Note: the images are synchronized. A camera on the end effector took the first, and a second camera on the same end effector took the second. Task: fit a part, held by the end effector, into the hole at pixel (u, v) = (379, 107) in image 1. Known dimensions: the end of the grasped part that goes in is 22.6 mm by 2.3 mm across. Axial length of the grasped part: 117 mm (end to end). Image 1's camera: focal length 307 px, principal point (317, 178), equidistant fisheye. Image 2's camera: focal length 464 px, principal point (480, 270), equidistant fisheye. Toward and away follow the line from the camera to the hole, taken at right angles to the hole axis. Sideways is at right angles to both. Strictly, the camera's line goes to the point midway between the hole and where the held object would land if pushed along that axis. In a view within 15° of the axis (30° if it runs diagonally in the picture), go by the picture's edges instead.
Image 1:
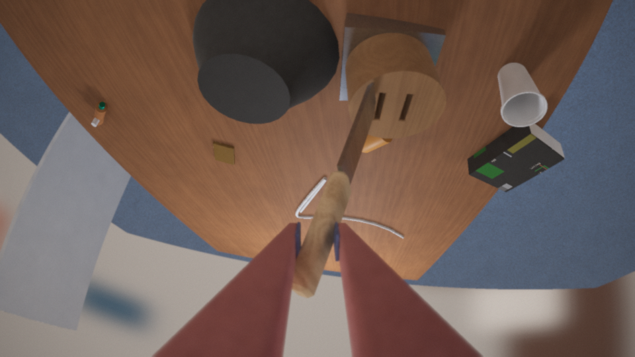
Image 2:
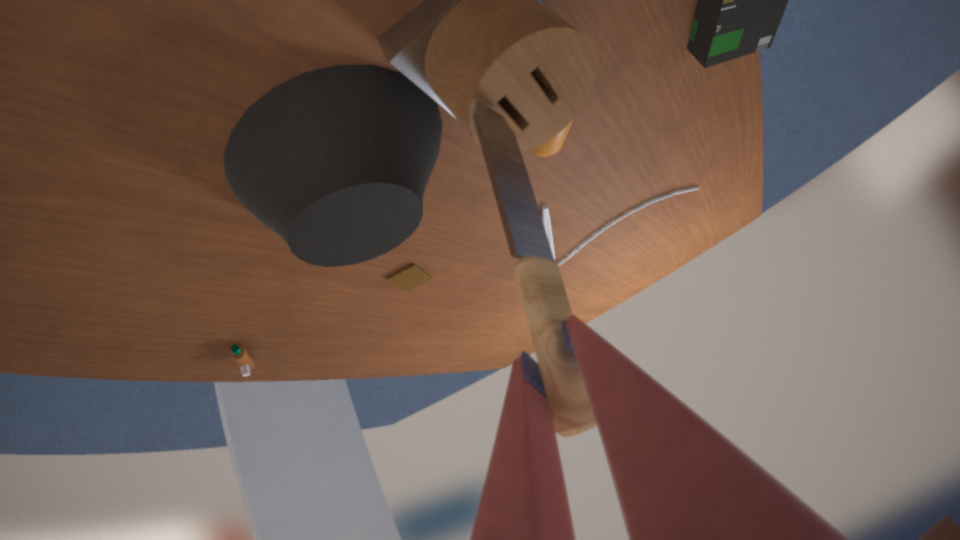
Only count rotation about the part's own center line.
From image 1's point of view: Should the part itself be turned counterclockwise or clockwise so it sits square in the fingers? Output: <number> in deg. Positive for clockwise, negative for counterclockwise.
12
